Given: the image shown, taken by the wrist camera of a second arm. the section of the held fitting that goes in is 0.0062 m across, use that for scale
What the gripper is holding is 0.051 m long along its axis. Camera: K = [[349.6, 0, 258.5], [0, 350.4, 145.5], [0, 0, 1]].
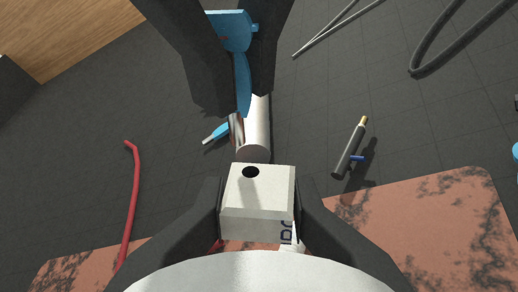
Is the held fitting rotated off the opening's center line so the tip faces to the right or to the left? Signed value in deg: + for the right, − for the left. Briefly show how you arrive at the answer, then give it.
Tip at (238, 142)
50 mm back along its center line: (223, 14)
If it were straight, that would be at (229, 16)
The difference has a component of 6.4 px to the left
At about 3.16 px/mm, that's 6.4 / 3.16 = 2.0 mm
Its tail end leans asin(2.0 / 50) = 2° that way, so its tip points to the right
=> 2

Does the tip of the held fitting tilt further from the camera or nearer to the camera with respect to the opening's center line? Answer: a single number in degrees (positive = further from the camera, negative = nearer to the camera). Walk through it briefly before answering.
Tip at (238, 142)
50 mm back along its center line: (223, 14)
If it were straight, that would be at (229, 16)
The difference has a component of 2.4 px further from the camera
At about 1.04 px/mm, that's 2.4 / 1.04 = 2.3 mm
Its tail end leans asin(2.3 / 50) = 3° that way, so its tip points nearer to the camera
=> -3

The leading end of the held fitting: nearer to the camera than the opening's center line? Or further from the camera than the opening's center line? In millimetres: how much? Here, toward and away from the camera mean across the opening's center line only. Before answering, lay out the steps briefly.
Tip at (238, 142), opening at (250, 171)
Gap along the axis ≈ 8.2 mm
Pushed straight in, it lands at (239, 157)
Its miss has a component of 14.5 px further from the camera
Scale that way ≈ 1.63 px/mm
Offset = 14.5 / 1.63 = 8.9 mm
=> Further, 8.9 mm

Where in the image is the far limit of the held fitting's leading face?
(238, 138)

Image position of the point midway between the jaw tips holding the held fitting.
(234, 95)

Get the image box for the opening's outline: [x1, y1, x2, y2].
[241, 165, 259, 177]

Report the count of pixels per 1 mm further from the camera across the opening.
1.7

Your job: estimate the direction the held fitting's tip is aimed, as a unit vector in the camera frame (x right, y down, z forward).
[0.06, 0.81, 0.59]
